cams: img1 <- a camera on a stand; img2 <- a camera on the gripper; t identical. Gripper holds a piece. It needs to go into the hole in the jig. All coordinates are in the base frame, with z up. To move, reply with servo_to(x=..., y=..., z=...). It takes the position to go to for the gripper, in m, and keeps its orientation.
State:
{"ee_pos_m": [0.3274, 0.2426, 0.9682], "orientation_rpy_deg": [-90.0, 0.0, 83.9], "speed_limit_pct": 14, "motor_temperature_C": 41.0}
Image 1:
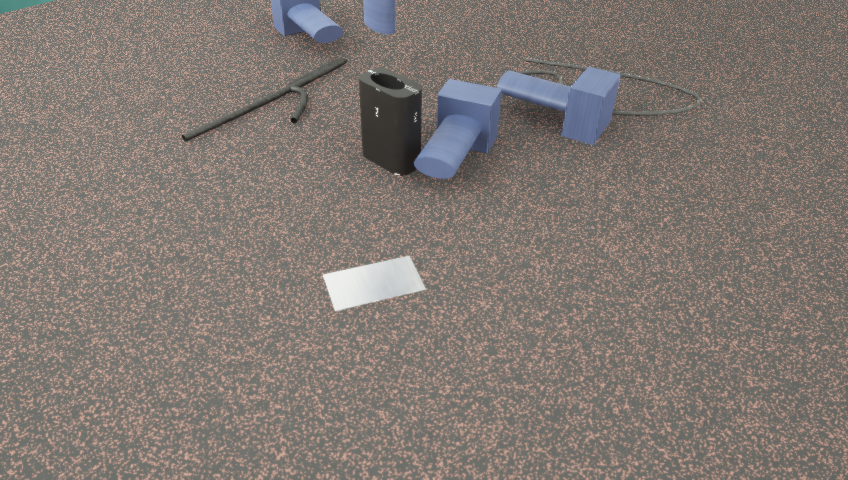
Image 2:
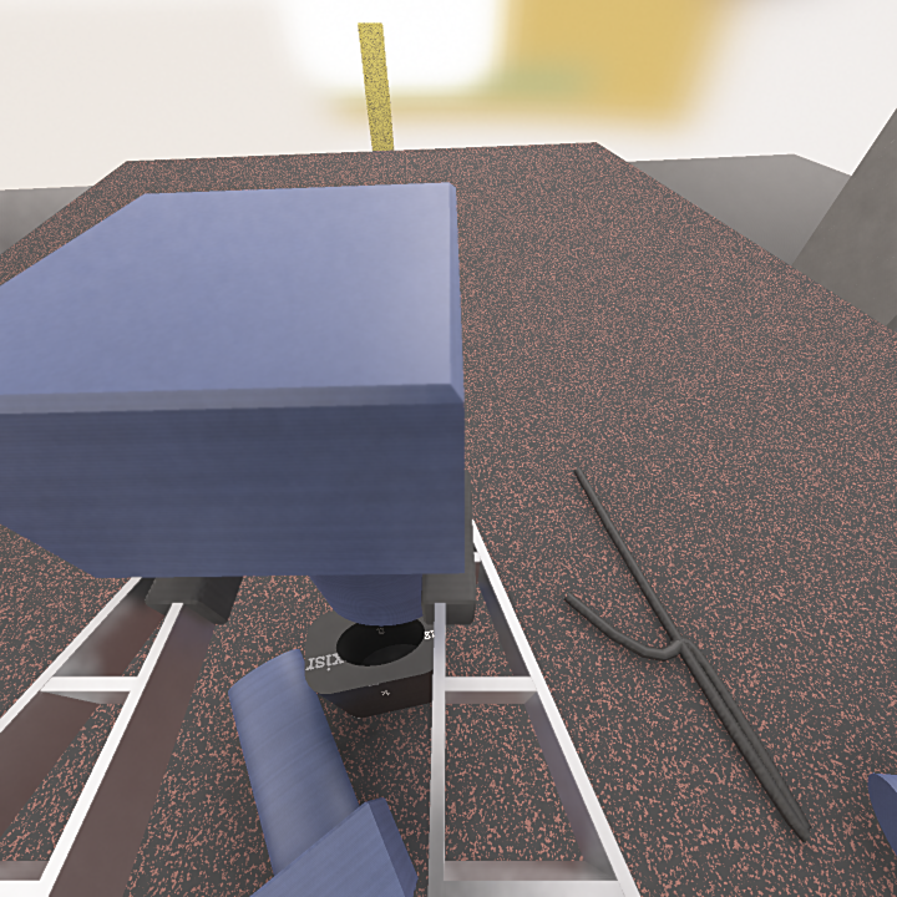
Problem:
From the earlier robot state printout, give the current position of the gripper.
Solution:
[0.3274, 0.2426, 0.9682]
